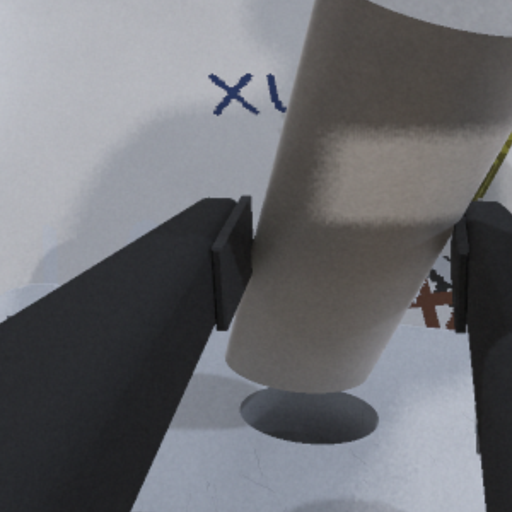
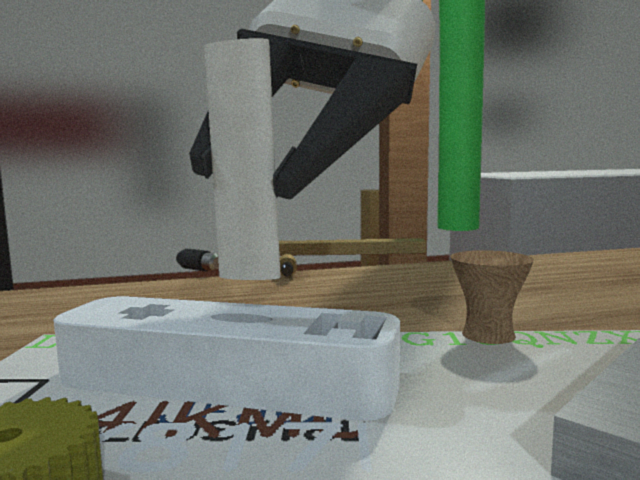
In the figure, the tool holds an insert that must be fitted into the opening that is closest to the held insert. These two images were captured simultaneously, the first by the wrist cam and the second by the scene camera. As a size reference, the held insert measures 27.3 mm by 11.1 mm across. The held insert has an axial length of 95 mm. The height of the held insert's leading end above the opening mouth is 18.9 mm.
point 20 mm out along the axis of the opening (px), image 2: [239, 272]

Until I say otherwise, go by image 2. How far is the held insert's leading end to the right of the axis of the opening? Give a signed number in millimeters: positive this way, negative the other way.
+4.2

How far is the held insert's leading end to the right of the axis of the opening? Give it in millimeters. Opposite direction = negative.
+4.2
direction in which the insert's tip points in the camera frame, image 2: [0.04, 0.99, 0.15]
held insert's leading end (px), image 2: [249, 276]
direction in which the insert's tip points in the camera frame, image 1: [-0.28, 0.57, 0.77]
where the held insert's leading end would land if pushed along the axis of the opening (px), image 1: [284, 402]
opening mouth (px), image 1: [310, 414]
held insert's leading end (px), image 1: [298, 364]
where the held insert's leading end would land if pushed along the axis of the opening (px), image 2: [251, 320]
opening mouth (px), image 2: [241, 317]
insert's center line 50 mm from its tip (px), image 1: [358, 220]
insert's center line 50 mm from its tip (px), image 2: [242, 157]

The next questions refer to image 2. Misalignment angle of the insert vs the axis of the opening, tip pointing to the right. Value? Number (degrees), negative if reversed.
+1.1

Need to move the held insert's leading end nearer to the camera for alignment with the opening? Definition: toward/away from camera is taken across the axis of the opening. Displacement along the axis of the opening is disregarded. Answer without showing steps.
no

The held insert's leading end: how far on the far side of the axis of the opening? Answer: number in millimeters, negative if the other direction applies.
-4.0
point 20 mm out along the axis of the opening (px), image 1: [327, 374]
